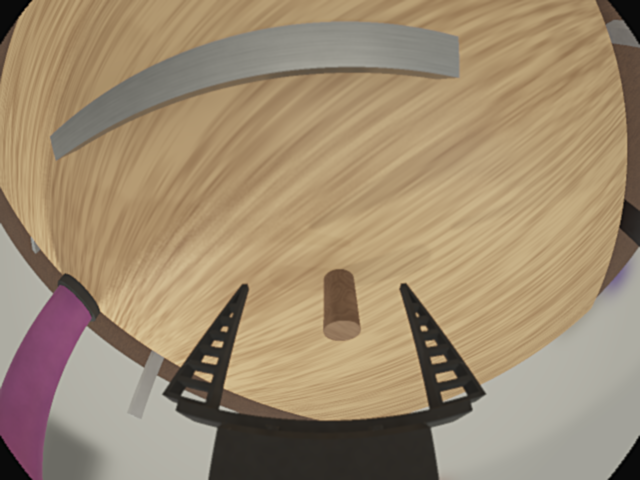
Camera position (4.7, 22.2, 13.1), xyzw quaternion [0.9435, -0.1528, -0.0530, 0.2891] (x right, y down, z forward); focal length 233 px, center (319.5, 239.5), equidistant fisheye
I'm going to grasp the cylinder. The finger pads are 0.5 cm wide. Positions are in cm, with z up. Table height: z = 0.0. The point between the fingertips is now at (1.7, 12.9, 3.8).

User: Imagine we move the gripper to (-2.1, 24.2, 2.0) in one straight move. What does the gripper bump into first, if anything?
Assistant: Nothing

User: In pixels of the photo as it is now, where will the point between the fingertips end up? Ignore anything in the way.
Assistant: (183, 120)

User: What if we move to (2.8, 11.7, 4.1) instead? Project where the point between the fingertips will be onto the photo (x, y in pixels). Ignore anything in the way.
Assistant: (346, 301)

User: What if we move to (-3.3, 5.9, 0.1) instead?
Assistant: (296, 320)
